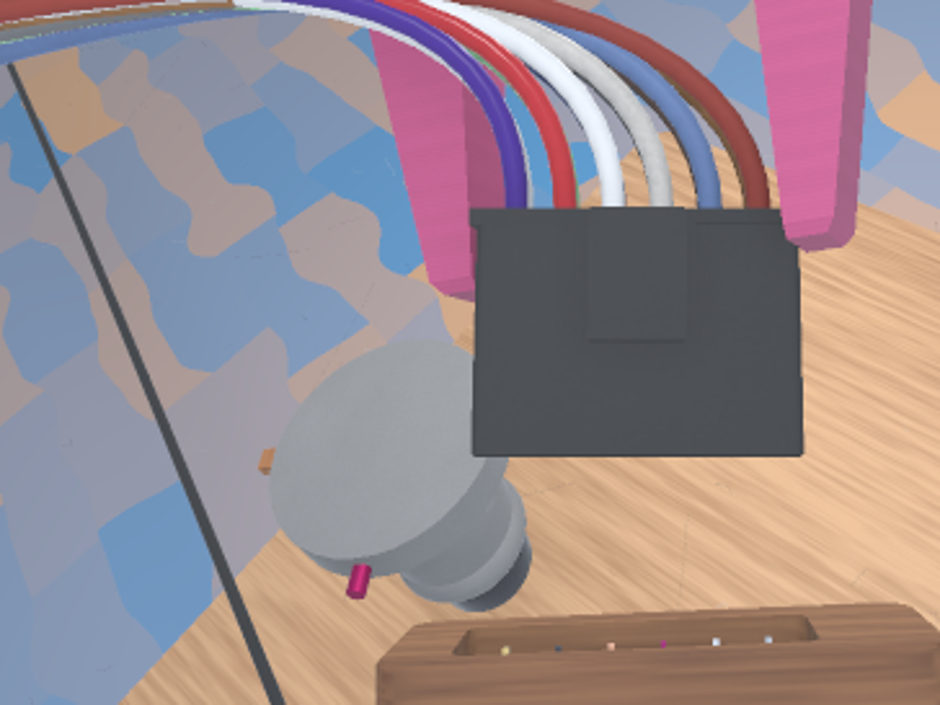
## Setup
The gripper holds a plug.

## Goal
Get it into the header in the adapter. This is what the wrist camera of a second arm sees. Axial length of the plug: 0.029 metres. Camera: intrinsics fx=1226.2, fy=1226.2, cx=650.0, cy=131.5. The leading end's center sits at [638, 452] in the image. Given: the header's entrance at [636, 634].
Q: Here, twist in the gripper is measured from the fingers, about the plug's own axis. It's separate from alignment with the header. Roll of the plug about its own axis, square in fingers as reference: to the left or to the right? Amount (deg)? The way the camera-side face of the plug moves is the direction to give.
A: 19° right
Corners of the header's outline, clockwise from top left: [469, 627], [804, 613], [821, 641], [448, 656]
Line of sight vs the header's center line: 79°
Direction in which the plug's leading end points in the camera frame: [0.00, 0.98, -0.19]
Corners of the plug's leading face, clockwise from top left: [468, 456], [486, 448], [792, 448], [805, 457]
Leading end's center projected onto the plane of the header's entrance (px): [644, 620]

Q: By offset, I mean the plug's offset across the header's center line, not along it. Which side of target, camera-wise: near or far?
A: Far.

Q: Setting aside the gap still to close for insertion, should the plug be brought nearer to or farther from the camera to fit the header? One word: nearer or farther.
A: nearer

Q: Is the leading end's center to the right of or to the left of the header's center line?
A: Right

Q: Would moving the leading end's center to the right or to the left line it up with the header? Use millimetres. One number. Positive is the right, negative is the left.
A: -1.0

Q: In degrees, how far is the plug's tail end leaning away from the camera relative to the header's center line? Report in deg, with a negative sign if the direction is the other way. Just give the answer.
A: 0

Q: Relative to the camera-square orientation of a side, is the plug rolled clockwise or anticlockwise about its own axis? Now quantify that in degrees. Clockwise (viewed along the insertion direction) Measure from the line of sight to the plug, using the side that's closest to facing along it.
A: 1° clockwise
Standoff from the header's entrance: 19.2 mm
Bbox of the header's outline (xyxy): [448, 613, 821, 656]

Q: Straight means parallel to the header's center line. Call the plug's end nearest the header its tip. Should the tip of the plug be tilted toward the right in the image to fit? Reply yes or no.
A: yes

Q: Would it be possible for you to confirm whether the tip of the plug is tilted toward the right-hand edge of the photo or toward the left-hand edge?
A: It is tilted toward the left-hand edge.
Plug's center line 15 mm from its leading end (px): [638, 327]
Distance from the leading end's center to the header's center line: 7.8 mm
